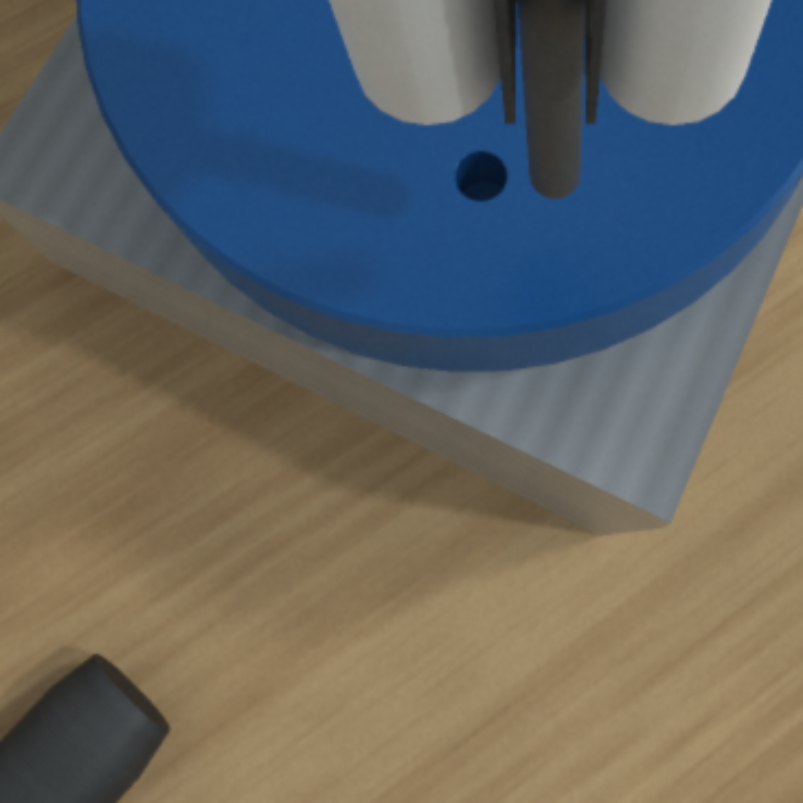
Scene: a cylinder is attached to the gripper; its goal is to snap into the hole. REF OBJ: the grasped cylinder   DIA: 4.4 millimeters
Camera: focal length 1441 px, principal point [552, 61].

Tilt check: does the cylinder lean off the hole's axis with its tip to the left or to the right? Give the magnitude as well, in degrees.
1 degree right

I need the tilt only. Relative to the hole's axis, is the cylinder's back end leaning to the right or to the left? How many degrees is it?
1 degree left

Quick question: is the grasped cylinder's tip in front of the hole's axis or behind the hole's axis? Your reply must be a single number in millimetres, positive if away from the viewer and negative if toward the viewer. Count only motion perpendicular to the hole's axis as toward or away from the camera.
-6.2

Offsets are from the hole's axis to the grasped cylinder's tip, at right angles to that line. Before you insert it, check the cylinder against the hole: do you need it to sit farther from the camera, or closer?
Farther

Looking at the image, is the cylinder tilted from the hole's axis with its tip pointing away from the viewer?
no
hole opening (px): [480, 175]
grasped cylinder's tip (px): [555, 174]
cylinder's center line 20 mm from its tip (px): [552, 79]
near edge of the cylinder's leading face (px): [556, 198]
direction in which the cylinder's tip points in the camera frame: [0.01, 0.42, 0.91]
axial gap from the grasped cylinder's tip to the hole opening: 18.8 mm
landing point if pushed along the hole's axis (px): [553, 232]
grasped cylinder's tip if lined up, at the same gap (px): [472, 110]
